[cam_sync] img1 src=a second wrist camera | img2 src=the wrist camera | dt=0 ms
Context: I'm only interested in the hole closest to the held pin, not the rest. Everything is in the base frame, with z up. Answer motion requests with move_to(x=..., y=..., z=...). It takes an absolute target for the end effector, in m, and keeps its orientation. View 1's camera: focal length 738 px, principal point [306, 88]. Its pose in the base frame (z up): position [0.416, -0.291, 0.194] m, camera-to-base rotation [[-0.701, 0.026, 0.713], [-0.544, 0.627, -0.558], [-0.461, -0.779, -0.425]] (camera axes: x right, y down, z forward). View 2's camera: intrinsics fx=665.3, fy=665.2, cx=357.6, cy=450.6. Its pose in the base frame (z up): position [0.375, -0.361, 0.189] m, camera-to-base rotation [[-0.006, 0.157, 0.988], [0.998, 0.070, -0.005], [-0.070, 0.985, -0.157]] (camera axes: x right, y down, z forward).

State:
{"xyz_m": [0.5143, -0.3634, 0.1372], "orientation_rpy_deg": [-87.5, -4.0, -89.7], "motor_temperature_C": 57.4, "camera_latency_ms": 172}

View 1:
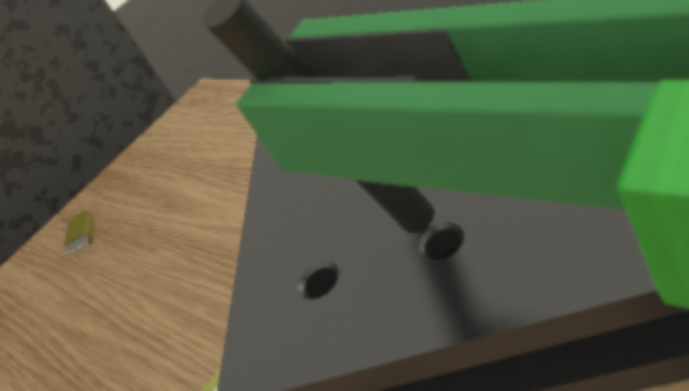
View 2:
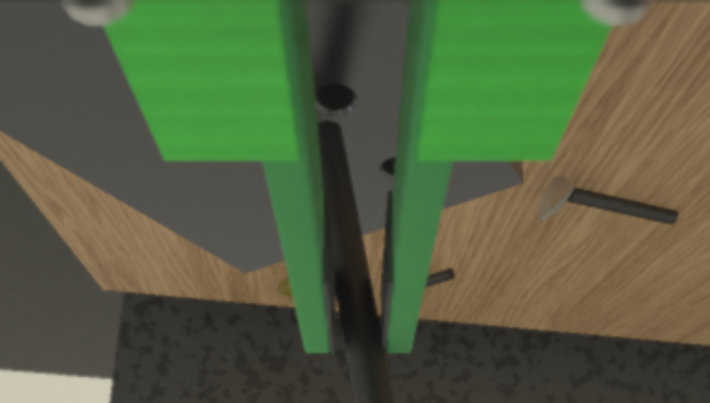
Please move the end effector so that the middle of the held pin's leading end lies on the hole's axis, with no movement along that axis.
move_to(x=0.5086, y=-0.3608, z=0.1368)
